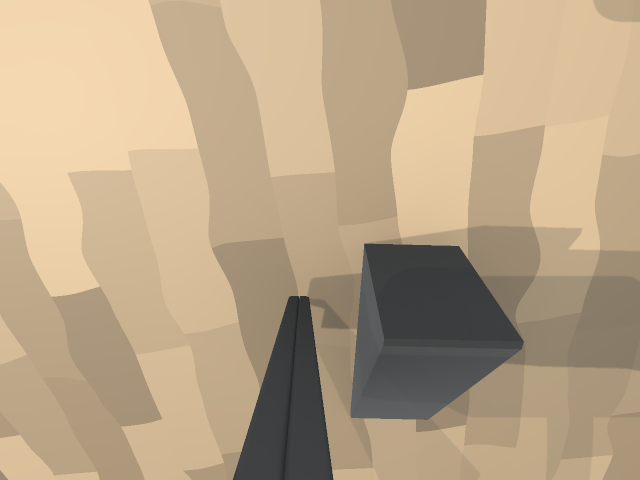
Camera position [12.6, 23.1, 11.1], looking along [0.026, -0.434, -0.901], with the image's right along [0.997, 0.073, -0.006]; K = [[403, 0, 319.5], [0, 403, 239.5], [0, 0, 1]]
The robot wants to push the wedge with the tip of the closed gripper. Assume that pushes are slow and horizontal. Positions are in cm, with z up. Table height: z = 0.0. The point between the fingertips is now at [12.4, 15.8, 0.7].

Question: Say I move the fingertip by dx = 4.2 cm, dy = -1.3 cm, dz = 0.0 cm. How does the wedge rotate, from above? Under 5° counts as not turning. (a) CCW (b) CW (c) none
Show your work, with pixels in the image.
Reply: The push goes from [299, 305] to [425, 345].
In the image, it goes mostly right.
The center of mass is at [411, 343]. Projected to the push's height, it's at [405, 325].
The push's line passes below the center of mass.
Pushing right, below the center of mass, turns it counterclockwise.
Answer: a
